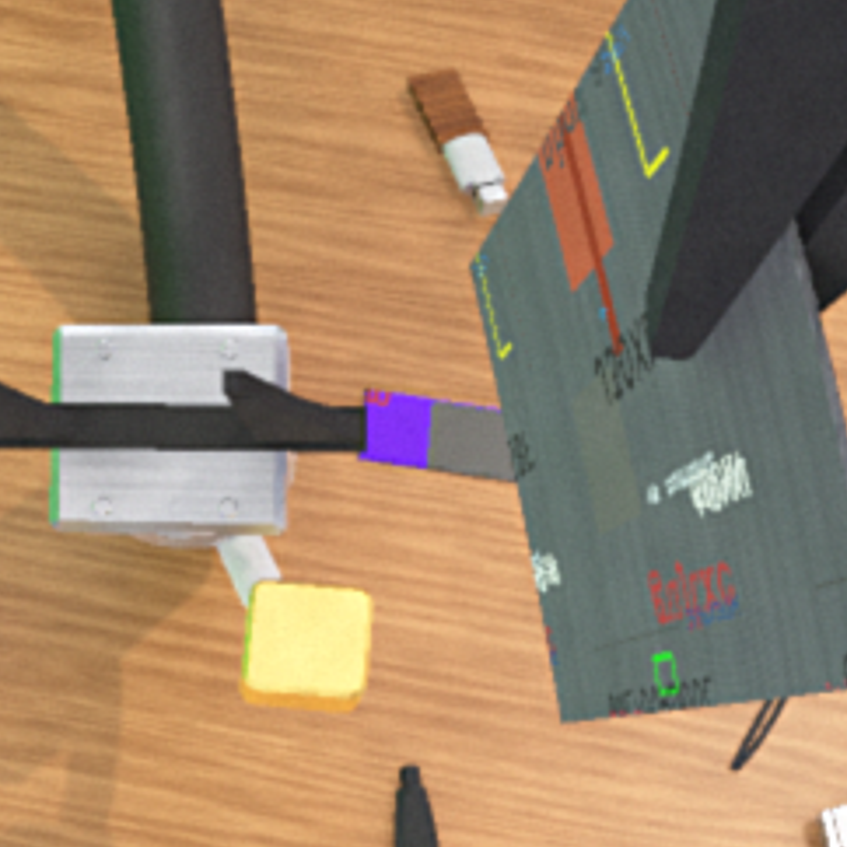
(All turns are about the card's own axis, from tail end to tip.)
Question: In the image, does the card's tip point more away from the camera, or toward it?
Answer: Away
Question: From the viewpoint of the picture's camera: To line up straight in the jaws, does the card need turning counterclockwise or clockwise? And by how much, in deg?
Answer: 12° clockwise
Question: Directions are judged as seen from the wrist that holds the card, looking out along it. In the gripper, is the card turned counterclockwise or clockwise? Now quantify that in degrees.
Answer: 12° counterclockwise
